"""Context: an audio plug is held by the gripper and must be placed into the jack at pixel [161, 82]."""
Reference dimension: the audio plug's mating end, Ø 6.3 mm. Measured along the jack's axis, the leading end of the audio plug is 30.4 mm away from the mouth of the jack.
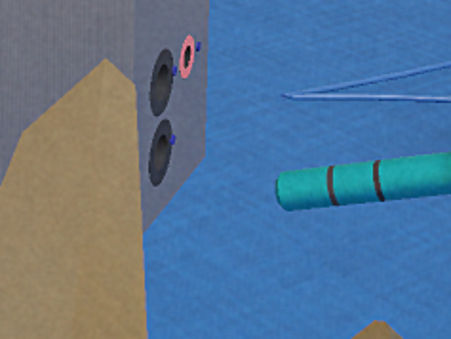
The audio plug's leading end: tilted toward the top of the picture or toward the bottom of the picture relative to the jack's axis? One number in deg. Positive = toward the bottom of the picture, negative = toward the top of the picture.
16
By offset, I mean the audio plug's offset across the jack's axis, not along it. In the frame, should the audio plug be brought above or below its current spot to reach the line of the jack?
Above
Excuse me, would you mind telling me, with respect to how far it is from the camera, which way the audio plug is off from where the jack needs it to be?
Too near the camera
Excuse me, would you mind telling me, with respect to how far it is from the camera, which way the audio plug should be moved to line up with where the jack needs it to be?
Farther from the camera
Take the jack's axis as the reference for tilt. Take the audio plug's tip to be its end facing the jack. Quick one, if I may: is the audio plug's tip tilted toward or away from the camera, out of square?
Away
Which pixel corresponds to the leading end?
(279, 191)
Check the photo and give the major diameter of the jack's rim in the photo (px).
38
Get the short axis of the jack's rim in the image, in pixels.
12
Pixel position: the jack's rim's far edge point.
(167, 83)
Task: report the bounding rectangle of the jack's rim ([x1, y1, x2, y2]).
[155, 63, 168, 101]
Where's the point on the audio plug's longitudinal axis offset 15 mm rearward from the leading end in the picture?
(369, 181)
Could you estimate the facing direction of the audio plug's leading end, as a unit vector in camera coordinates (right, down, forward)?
[-0.90, 0.19, 0.40]
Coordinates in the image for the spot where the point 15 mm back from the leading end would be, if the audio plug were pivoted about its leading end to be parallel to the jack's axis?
(372, 208)
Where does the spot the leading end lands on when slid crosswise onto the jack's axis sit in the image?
(321, 107)
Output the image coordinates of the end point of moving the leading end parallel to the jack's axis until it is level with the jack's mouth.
(105, 160)
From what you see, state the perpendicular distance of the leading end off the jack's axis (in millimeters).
28
